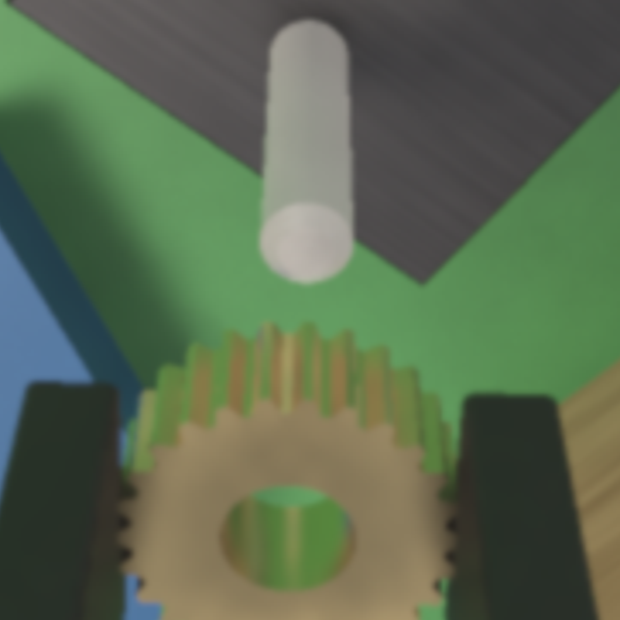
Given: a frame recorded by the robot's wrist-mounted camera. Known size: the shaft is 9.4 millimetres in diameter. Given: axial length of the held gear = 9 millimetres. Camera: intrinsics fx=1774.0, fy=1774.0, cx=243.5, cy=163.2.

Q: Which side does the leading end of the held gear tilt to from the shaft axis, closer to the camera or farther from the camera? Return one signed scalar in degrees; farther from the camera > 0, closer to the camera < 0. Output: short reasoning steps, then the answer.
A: Leading end at (289, 456)
10 mm back along its center line: (288, 545)
If it were straight, that would be at (288, 545)
The difference has a component of 0.0 px farther from the camera
At about 10.74 px/mm, that's 0.0 / 10.74 = 0.0 mm
Its rear end leans asin(0.0 / 10) = 0° that way
Answer: 0

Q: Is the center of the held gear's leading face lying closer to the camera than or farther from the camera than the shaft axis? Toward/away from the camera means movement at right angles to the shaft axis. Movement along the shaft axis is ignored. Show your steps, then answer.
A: Leading end at (289, 456), shaft at (306, 252)
Gap along the axis ≈ 43.5 mm
Pushed straight on, it lands at (296, 174)
Its miss has a component of 78.0 px closer to the camera
Scale that way ≈ 8.68 px/mm
Offset = 78.0 / 8.68 = 9.0 mm
Answer: Closer

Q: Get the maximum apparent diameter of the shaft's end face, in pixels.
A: 58 px

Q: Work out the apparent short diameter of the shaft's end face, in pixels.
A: 49 px

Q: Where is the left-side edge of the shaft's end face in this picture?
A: (277, 252)

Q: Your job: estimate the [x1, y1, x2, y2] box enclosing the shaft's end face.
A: [277, 228, 335, 276]

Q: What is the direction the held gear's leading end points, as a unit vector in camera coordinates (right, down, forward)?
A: [0.04, -0.49, 0.87]

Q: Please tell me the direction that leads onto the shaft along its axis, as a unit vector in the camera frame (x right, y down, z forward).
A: [0.04, -0.49, 0.87]
